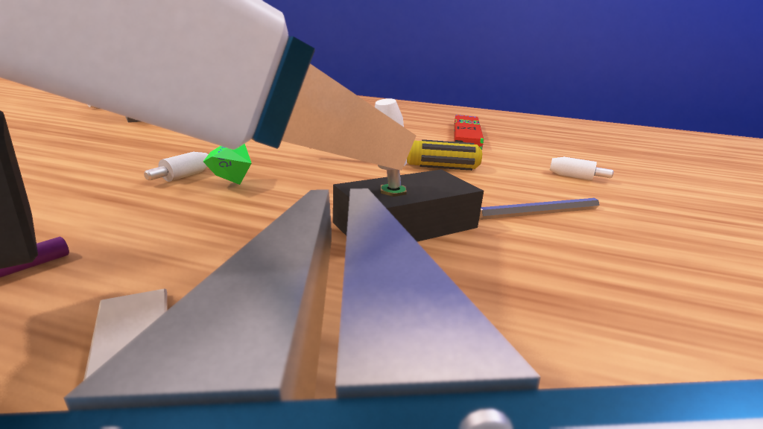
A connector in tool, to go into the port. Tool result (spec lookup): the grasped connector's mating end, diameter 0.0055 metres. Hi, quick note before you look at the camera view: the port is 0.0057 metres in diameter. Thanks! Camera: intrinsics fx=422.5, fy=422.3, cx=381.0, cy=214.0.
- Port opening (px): x=393, y=188
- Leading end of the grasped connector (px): x=394, y=186
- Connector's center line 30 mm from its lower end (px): x=387, y=119
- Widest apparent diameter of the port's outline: 13 px
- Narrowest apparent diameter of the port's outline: 5 px
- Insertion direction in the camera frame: [-0.06, 0.91, 0.41]
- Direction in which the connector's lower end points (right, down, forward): [0.11, 0.85, 0.51]
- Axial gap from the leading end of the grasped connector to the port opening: 1 mm
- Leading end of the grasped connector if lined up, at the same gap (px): x=393, y=187
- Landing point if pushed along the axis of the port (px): x=394, y=188
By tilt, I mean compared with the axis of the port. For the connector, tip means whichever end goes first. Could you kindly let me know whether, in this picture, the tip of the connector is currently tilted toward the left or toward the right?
The tip is tilted toward the right.
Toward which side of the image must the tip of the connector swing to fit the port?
Left
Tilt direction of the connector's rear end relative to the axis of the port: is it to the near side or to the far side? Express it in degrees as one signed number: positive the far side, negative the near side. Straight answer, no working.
-7
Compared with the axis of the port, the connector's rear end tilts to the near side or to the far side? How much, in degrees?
Near side, 7°
